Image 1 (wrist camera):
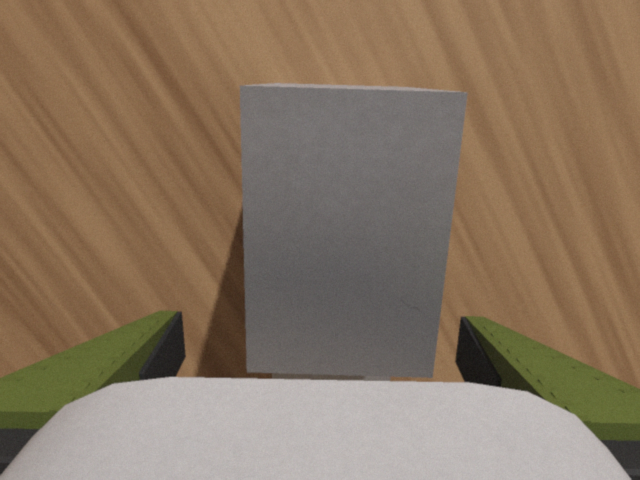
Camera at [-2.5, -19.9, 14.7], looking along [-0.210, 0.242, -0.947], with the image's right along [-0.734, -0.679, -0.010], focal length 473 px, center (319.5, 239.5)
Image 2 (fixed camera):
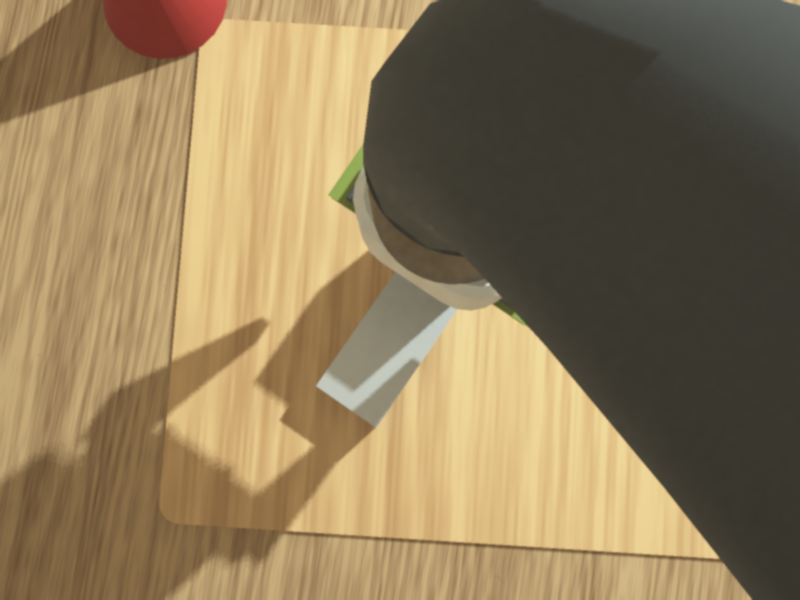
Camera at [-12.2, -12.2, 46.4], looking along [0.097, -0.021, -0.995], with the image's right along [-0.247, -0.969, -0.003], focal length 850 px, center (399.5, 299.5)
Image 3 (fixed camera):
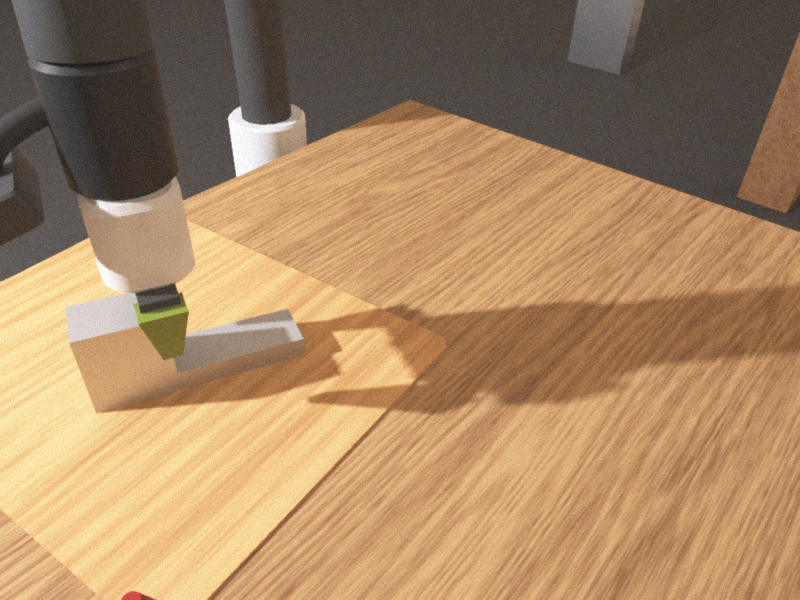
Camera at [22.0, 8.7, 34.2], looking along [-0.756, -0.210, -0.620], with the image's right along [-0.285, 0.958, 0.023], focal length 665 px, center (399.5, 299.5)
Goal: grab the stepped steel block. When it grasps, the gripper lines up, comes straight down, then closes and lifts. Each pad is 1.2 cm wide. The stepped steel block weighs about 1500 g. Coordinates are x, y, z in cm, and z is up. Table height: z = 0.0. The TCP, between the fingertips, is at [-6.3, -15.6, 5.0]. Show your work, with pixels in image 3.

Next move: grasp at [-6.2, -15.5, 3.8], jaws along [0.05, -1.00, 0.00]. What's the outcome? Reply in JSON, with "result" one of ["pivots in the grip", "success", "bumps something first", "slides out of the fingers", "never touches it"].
Open fingertips: [124, 329] and [210, 345]
Their height above the table: 3.8 cm
Way in: a finger hits the stepped steel block at [109, 305].
Answer: {"result": "bumps something first"}
